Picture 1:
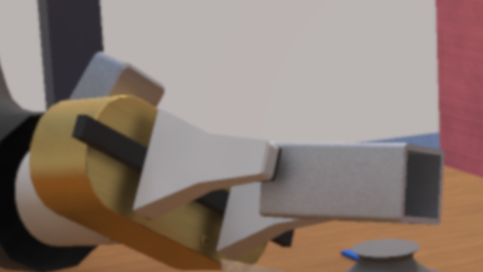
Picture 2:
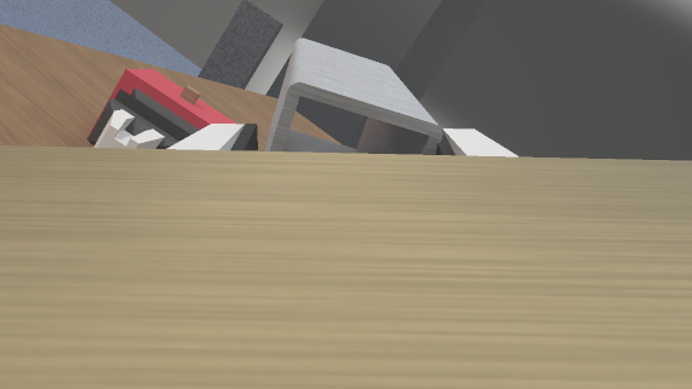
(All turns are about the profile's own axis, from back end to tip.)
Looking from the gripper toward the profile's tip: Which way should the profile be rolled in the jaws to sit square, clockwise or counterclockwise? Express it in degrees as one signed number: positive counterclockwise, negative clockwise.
17
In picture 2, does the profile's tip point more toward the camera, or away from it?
away
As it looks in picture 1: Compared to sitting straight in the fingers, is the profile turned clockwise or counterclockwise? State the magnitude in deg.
17° counterclockwise
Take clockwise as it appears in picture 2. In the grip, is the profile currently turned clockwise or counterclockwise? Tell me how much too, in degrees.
17° clockwise
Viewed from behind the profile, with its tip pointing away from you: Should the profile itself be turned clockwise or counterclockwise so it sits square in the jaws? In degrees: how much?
17° counterclockwise
